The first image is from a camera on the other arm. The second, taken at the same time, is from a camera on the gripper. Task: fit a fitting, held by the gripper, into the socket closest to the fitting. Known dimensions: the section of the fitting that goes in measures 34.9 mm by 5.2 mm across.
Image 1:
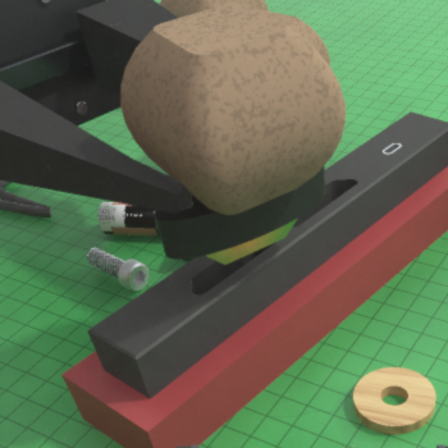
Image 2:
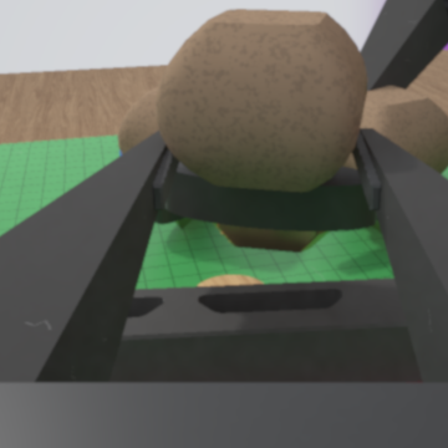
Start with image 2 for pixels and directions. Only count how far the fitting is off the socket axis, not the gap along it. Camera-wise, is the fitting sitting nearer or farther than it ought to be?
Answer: farther

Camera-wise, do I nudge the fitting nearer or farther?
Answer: nearer

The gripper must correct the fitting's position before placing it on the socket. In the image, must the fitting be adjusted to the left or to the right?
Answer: To the right

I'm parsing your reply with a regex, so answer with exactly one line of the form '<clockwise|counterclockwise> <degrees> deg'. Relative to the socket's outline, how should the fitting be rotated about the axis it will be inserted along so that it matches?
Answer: counterclockwise 15 deg
